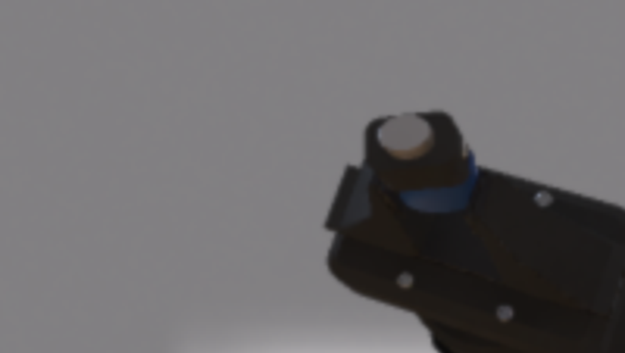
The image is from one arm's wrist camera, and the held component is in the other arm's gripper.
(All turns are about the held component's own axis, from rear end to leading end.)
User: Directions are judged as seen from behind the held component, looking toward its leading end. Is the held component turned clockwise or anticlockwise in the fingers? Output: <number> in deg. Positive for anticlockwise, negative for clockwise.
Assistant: -22
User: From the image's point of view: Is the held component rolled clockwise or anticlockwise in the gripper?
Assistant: anticlockwise
